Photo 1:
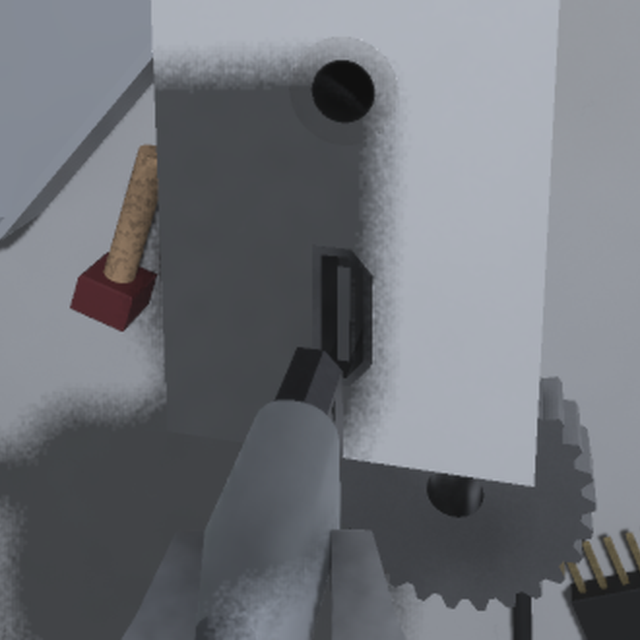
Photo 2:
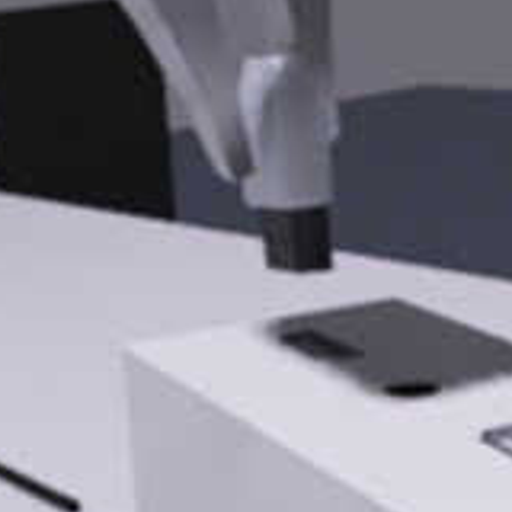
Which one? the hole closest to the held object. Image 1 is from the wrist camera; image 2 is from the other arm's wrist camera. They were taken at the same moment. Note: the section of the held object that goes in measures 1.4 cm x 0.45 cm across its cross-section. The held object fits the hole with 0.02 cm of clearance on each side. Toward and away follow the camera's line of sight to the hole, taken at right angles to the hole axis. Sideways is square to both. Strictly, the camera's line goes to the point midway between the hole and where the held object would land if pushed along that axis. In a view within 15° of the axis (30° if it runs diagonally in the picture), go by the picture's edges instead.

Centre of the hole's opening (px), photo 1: (342, 317)
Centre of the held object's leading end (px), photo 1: (321, 407)
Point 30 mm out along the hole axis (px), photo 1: (260, 499)
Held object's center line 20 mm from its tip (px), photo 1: (264, 572)
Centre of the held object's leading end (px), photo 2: (296, 269)
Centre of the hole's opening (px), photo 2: (316, 345)
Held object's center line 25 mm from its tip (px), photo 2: (275, 82)
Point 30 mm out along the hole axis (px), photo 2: (303, 120)
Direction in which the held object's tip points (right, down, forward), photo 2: [0.12, 0.98, 0.15]
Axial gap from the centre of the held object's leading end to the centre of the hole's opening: 9 mm
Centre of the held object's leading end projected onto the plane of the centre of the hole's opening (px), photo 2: (300, 338)
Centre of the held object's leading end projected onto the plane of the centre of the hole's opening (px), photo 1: (341, 359)
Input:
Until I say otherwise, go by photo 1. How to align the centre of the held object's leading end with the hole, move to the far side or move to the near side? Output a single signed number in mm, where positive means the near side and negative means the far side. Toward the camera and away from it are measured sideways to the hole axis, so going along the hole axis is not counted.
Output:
5
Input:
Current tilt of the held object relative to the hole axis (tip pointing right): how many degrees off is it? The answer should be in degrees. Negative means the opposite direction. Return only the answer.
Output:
-2
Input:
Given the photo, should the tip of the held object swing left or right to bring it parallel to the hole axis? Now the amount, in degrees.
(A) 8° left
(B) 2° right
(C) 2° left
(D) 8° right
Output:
B
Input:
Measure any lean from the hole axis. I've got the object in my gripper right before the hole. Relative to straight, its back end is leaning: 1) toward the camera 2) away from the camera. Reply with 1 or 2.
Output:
2
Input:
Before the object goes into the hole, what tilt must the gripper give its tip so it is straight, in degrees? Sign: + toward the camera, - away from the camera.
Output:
-5°
